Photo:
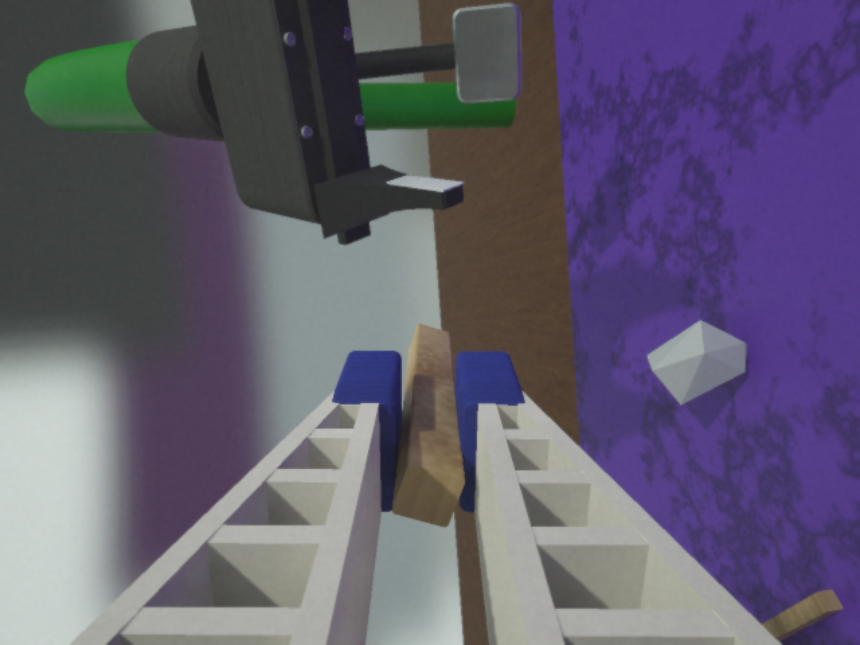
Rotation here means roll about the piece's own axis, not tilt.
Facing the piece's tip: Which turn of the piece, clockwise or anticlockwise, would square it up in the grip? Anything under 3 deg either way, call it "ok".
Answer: Clockwise

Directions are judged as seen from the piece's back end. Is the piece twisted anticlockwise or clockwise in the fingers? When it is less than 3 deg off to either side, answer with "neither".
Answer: Clockwise

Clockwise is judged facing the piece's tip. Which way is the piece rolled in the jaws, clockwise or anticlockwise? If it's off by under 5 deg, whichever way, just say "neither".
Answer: Anticlockwise

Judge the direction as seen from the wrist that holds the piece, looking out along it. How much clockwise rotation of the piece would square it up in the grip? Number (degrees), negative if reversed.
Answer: -17
